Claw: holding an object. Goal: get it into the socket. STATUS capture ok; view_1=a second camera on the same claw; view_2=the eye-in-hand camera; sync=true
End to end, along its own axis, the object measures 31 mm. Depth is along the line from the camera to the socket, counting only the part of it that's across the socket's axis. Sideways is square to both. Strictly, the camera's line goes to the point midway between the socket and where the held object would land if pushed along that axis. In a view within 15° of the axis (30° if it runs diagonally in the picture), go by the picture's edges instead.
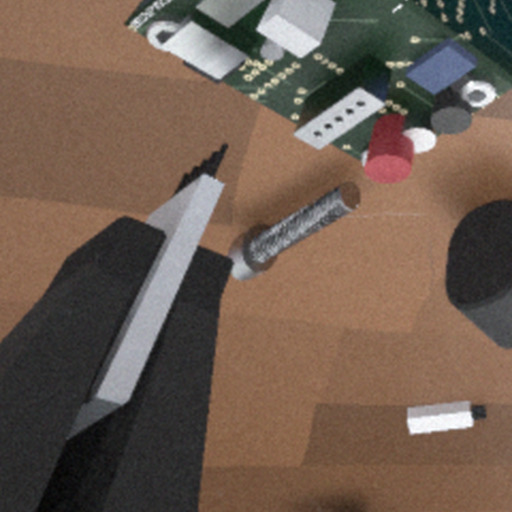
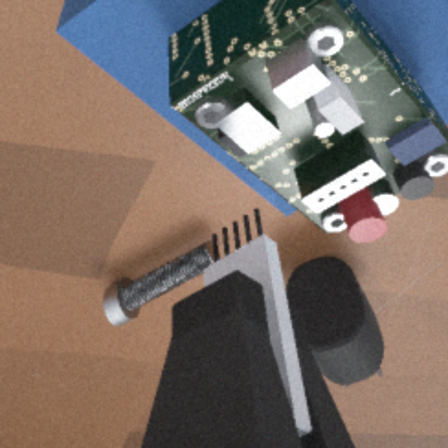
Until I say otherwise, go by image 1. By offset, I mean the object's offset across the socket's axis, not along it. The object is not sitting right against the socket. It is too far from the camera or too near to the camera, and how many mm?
Too far from the camera, by 12.9 mm.
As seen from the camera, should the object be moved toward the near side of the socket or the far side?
near
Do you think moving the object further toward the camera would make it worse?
No
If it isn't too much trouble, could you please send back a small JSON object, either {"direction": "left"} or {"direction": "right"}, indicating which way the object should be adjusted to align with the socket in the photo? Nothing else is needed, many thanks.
{"direction": "right"}
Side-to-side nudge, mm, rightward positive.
16.9 mm
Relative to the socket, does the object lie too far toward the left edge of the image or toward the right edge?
It lies too far toward the left edge.
